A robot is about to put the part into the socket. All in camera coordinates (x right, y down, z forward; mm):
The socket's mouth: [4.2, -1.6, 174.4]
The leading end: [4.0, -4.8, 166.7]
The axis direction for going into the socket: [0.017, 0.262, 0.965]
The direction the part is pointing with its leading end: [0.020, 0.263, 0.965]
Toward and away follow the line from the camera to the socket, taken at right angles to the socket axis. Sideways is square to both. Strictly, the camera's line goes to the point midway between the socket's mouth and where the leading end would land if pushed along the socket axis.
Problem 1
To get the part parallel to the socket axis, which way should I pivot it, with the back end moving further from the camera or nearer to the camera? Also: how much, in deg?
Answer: nearer, 0.1°
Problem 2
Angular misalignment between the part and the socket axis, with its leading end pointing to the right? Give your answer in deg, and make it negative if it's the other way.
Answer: 0.2
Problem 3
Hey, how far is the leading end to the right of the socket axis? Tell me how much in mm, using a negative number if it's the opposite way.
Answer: -0.1
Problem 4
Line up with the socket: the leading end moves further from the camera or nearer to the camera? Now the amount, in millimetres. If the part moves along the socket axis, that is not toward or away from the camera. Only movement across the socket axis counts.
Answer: nearer, 1.1 mm
